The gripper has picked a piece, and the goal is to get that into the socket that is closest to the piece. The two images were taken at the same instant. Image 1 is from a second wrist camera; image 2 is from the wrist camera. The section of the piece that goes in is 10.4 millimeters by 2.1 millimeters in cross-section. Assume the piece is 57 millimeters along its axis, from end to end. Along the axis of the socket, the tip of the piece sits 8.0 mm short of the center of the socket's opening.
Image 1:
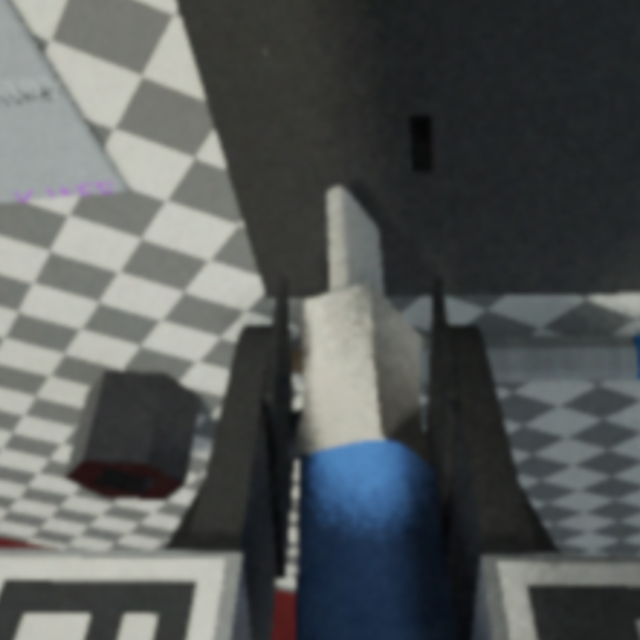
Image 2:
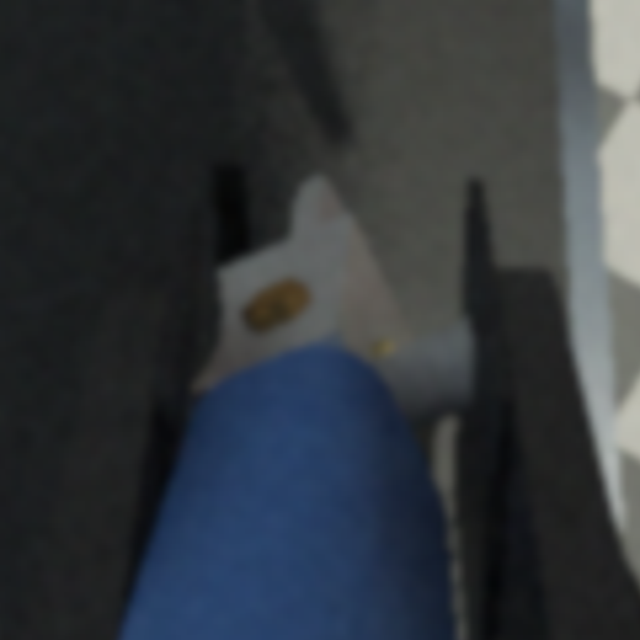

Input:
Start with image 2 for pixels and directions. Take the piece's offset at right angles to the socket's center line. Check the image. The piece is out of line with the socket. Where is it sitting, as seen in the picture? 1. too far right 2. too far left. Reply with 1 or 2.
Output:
1
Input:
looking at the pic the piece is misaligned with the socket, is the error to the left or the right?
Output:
to the right
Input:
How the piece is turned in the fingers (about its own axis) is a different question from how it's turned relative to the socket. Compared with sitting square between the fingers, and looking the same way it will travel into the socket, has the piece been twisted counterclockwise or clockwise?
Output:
counterclockwise
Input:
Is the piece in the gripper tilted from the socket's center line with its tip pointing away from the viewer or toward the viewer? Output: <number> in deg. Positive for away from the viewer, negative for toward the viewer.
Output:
0
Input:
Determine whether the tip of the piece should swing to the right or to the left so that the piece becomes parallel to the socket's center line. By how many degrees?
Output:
5° left
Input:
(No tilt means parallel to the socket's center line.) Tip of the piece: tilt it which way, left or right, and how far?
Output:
5° to the left
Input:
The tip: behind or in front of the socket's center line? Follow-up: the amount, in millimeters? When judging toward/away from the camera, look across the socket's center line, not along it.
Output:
2.7 mm in front
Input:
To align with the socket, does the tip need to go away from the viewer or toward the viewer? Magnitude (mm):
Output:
2.7 mm away
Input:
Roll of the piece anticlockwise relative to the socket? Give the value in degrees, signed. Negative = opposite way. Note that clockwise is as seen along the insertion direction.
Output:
22
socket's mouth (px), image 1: [420, 146]
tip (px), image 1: [353, 210]
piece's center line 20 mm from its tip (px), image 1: [362, 368]
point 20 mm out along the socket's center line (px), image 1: [424, 289]
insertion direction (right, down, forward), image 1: [0.04, -0.73, 0.69]
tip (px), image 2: [343, 242]
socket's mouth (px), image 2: [232, 236]
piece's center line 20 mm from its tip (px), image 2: [328, 381]
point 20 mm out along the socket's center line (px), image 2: [221, 360]
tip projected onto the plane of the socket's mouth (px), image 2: [339, 201]
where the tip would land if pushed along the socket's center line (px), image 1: [355, 158]
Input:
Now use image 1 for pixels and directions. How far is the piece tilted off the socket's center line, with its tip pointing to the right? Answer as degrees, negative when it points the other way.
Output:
-5
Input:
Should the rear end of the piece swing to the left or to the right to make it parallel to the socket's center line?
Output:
left
